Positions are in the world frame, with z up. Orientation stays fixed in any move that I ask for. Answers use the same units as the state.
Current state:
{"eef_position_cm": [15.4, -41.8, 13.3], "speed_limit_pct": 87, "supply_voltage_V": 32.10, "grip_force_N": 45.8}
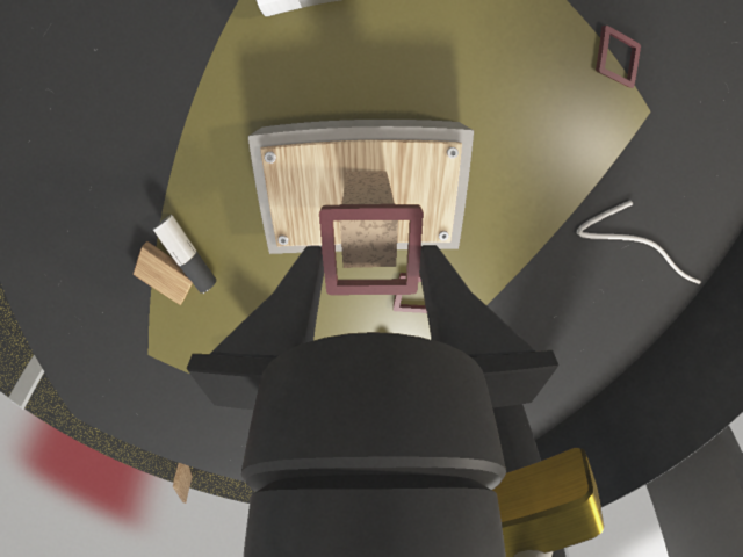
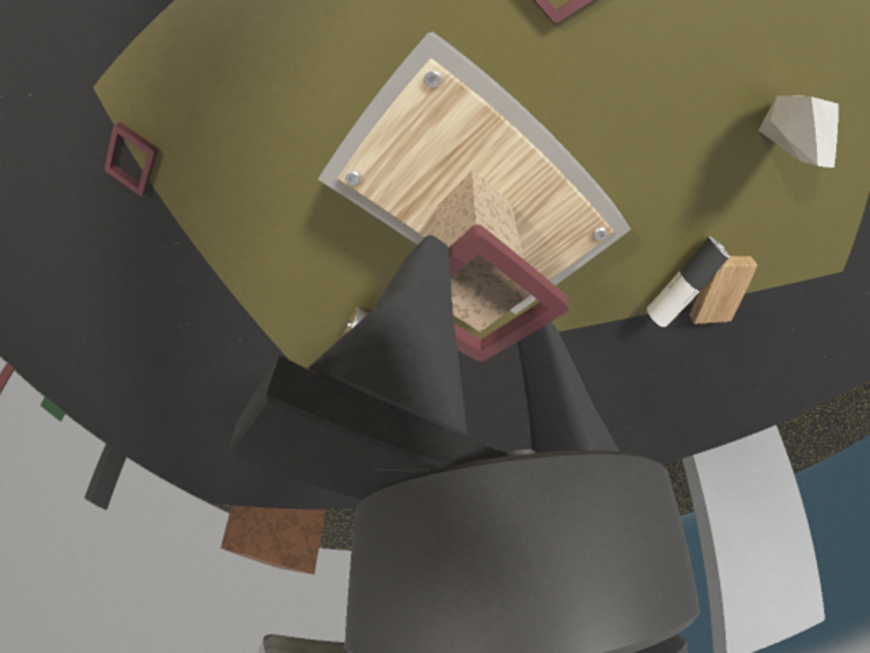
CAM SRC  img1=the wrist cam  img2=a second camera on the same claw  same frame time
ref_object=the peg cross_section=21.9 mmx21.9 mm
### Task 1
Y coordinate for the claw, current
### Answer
-41.8
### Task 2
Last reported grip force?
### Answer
45.8 N
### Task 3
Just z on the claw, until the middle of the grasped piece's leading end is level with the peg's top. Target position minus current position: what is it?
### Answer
[0.0, 0.0, -0.2]
